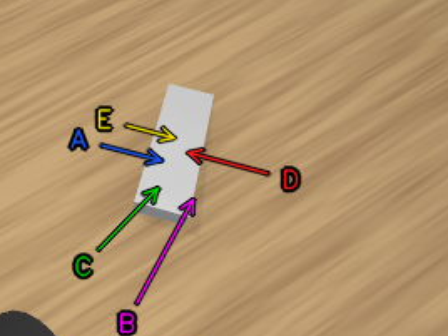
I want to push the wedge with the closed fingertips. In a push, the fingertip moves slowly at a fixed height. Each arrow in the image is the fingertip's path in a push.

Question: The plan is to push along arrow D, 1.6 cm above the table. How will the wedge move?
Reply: It slides, and turns counterclockwise by about 20° (seen from above).
